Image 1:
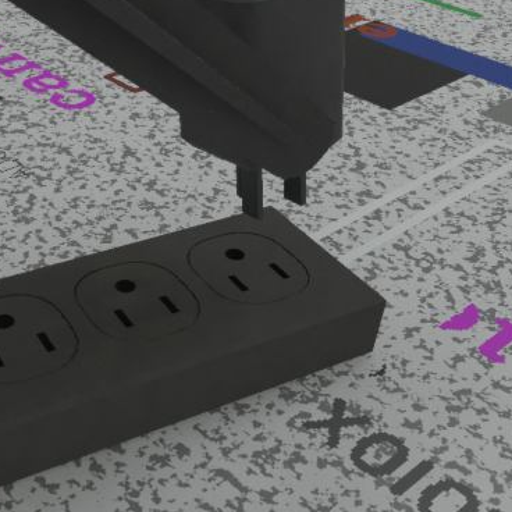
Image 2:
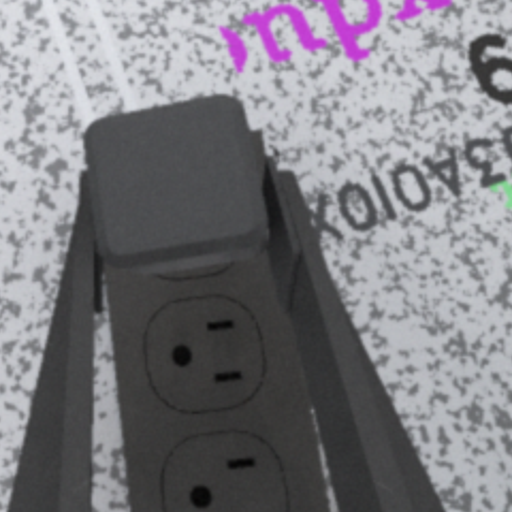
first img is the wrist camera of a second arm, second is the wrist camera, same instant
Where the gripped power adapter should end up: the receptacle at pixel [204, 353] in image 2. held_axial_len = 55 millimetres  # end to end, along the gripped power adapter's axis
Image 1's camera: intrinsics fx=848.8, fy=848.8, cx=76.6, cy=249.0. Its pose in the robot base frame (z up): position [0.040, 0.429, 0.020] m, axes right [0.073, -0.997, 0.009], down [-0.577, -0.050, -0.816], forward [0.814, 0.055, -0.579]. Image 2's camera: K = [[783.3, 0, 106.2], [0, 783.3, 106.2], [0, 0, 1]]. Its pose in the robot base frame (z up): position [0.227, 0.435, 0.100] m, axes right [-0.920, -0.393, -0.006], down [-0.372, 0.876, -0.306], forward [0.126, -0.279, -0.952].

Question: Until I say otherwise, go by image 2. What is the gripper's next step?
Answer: Swing the gripped power adapter's rear end 11° right and 4° up in the image, pivoting on its tip. Shift the gripped power adapter 2.6 mm right and 33.2 mm down in the image. Then push it straight in.

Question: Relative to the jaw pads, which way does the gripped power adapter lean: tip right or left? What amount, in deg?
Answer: right, 12°

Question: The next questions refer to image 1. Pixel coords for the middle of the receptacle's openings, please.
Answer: (136, 299)

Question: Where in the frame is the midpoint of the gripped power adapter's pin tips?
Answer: (260, 202)

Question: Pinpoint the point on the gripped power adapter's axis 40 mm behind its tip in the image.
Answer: (256, 41)

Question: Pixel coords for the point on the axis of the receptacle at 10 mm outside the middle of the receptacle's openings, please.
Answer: (138, 267)

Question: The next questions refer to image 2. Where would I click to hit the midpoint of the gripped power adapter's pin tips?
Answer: (198, 211)

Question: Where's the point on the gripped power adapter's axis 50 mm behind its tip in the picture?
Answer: (173, 181)

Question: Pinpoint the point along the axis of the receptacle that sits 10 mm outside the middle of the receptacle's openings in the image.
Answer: (209, 352)

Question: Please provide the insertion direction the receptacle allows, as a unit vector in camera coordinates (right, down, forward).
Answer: [0.01, 0.31, 0.95]

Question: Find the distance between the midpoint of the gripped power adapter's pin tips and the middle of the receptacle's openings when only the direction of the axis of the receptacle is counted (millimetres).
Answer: 20.3 mm

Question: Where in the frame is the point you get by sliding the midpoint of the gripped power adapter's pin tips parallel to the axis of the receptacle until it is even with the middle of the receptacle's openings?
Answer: (190, 224)

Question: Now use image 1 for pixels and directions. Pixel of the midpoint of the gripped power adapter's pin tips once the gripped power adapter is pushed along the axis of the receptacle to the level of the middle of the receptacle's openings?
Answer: (250, 268)
